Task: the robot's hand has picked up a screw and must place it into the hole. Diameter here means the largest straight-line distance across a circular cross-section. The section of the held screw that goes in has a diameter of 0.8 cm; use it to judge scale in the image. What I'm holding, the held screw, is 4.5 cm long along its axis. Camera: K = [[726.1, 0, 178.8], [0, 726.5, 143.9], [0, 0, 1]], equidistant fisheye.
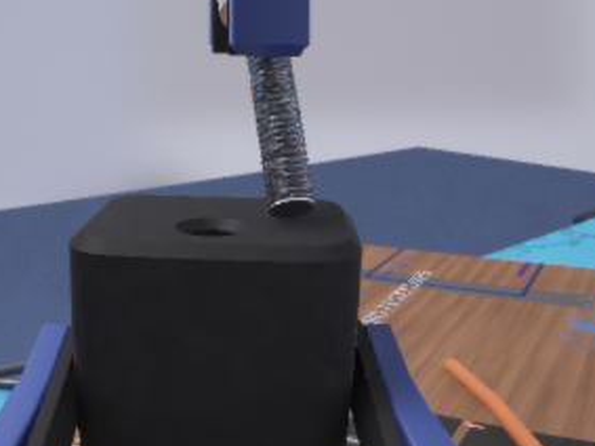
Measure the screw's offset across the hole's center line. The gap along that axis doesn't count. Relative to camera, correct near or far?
Near
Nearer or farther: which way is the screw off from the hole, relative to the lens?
Farther
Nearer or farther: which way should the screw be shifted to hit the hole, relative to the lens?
Nearer
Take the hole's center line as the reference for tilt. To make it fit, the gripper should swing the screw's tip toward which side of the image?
Left
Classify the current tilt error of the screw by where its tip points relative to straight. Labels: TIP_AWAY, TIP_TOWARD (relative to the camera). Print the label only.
TIP_TOWARD
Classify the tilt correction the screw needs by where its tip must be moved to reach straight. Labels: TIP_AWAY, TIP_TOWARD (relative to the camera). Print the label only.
TIP_AWAY
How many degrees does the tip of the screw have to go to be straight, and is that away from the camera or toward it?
34°, away from the camera
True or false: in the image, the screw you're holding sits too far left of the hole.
False
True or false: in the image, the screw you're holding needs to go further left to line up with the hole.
True
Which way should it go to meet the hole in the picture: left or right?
Left
